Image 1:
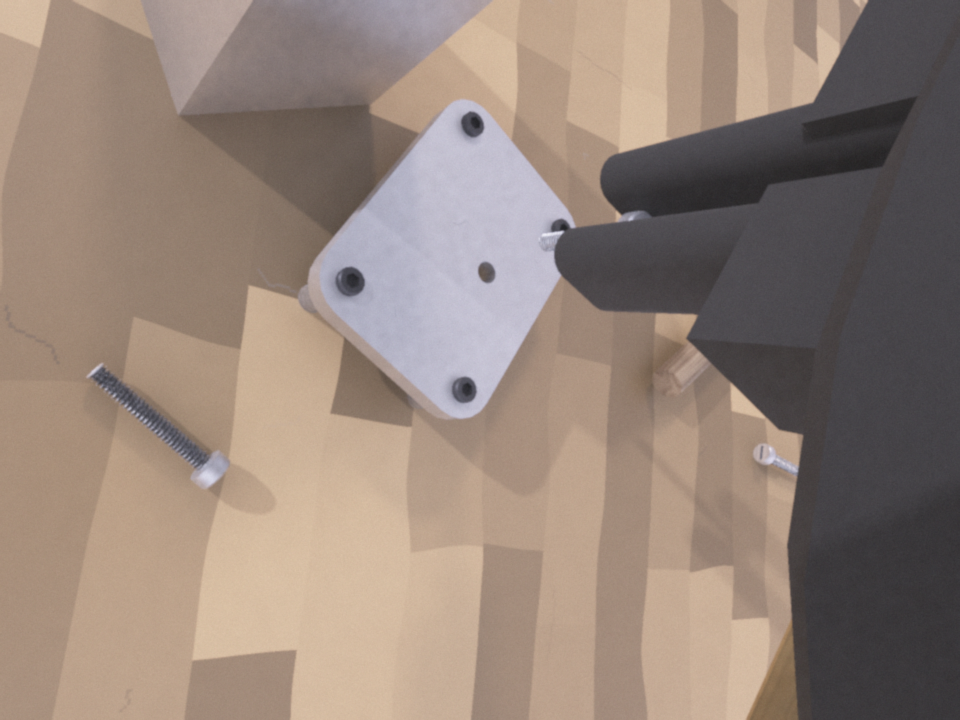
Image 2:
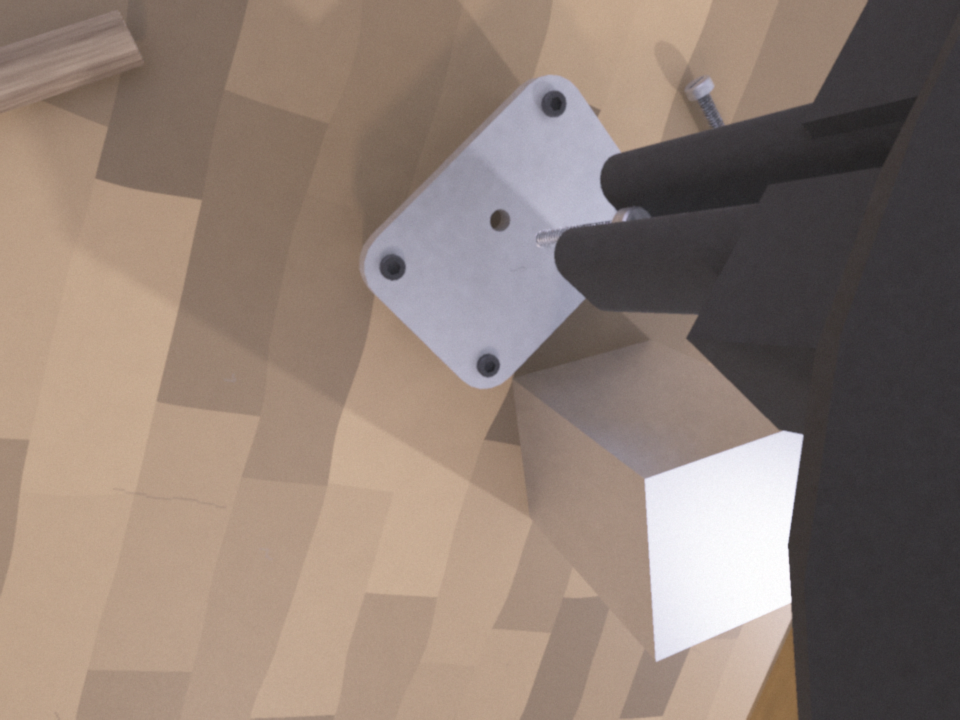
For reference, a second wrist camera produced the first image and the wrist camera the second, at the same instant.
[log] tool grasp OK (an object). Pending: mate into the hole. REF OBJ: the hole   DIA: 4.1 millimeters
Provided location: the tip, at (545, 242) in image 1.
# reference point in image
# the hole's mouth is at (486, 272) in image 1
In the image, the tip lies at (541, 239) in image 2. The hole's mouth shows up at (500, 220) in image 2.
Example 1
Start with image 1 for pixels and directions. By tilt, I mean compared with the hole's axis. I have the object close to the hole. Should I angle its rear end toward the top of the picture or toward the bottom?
Top

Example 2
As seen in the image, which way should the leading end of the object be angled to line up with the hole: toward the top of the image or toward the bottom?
bottom

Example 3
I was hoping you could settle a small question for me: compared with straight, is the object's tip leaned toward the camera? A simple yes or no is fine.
No
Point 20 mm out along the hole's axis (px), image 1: (563, 245)
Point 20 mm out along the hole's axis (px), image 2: (548, 232)
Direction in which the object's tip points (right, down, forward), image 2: [-0.50, -0.09, 0.86]
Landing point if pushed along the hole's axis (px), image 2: (502, 228)
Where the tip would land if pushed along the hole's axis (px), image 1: (483, 265)
